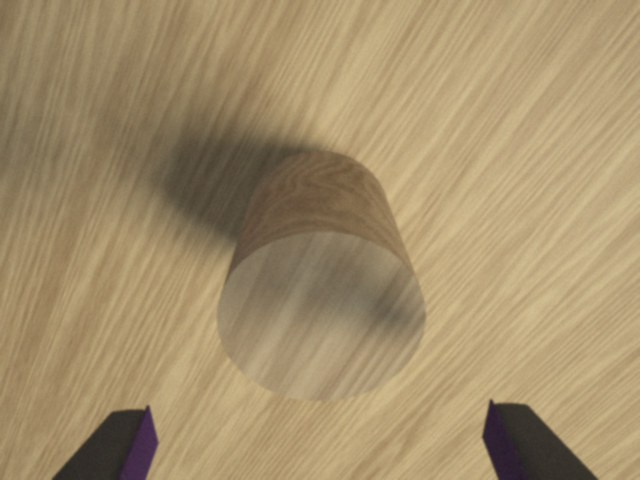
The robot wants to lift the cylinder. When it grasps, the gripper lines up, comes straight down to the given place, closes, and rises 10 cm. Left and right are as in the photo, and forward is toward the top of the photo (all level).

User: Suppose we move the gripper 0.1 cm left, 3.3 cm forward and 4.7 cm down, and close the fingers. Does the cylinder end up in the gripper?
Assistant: No.

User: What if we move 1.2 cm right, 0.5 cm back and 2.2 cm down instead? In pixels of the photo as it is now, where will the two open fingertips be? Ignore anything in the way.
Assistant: (235, 363) and (498, 359)

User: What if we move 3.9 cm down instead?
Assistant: (201, 304) and (438, 300)
